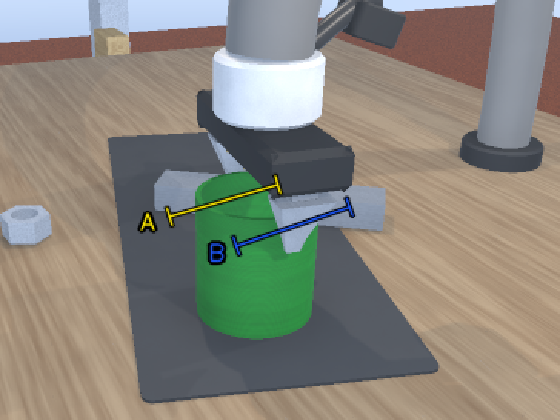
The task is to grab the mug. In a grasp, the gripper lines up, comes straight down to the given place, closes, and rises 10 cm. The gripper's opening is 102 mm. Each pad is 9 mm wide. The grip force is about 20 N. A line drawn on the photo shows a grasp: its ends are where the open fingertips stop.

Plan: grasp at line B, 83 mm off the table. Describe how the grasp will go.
It slips out as the fingers close.
